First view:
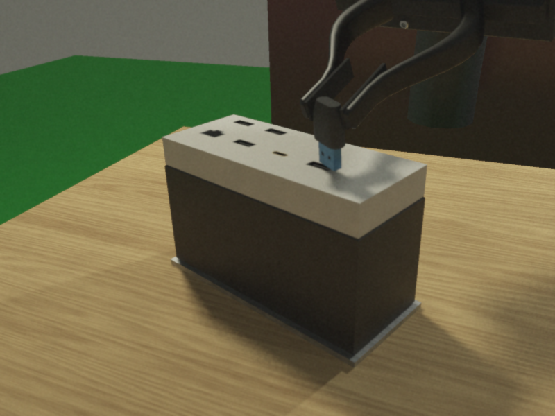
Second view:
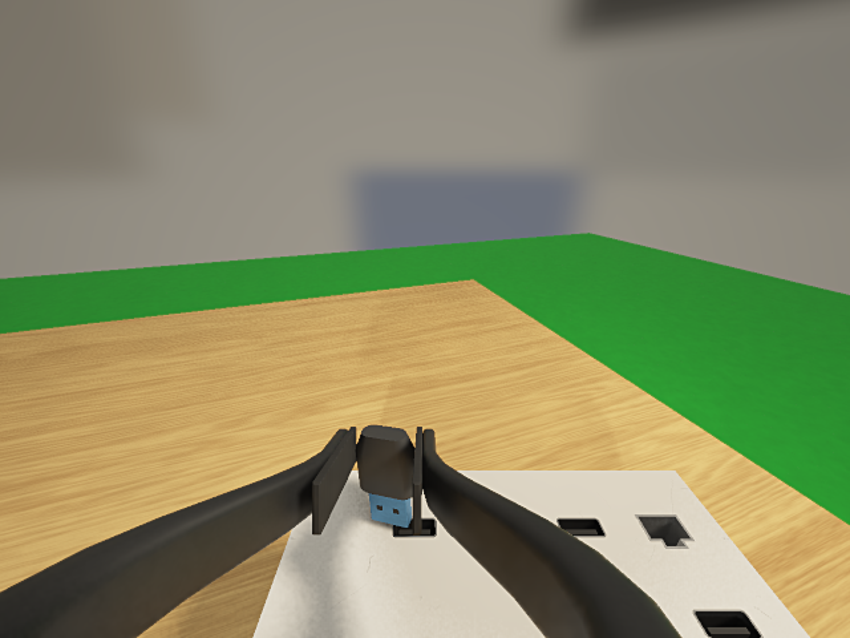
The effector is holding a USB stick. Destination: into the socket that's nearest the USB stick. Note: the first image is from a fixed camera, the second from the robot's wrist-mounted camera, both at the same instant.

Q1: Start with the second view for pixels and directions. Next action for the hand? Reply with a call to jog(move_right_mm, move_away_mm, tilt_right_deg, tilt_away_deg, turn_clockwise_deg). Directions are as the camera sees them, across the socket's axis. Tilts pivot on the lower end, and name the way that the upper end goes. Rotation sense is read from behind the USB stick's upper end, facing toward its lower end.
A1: jog(7.0, -1.9, 2, -8, -17)

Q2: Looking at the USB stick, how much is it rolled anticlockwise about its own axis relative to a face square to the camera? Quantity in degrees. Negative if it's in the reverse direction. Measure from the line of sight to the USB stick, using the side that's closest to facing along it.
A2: -27

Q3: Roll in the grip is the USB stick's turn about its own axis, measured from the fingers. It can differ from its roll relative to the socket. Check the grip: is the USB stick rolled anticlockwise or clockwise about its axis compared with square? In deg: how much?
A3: 17 degrees clockwise
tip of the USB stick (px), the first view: (330, 165)
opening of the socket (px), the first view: (319, 165)
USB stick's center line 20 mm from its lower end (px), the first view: (329, 125)
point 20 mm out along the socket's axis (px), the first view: (320, 125)
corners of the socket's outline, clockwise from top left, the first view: (306, 164), (313, 161), (334, 167), (327, 170)
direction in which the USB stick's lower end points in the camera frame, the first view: [0.08, 0.83, 0.55]
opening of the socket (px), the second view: (414, 527)
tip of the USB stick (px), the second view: (391, 518)
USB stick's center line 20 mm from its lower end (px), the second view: (386, 465)
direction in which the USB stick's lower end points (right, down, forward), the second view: [0.04, 0.95, 0.30]
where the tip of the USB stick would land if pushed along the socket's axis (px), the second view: (392, 523)
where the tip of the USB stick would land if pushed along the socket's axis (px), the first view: (330, 170)

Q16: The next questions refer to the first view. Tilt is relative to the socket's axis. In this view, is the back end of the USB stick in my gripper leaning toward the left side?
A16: Yes

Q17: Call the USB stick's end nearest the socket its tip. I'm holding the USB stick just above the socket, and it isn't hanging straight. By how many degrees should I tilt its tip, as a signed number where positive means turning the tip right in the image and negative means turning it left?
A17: -3°
